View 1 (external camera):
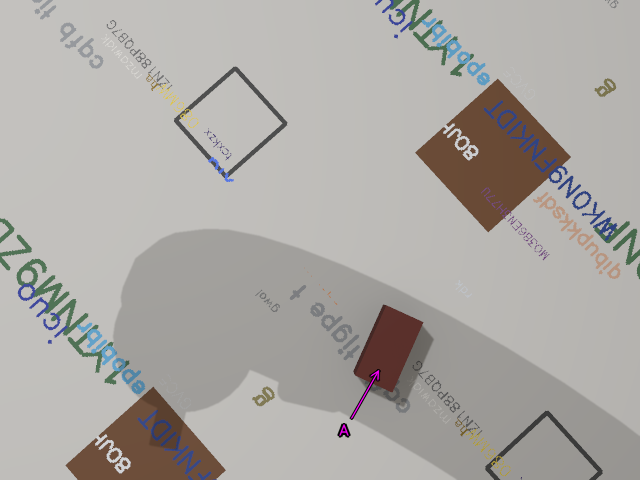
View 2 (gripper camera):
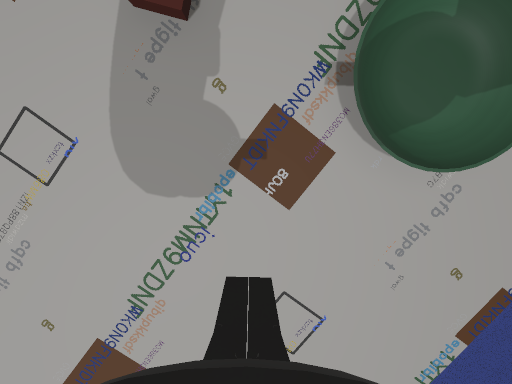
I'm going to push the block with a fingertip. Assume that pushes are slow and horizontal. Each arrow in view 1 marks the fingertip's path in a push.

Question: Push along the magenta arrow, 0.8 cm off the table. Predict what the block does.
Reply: It slides along with almost no turn.
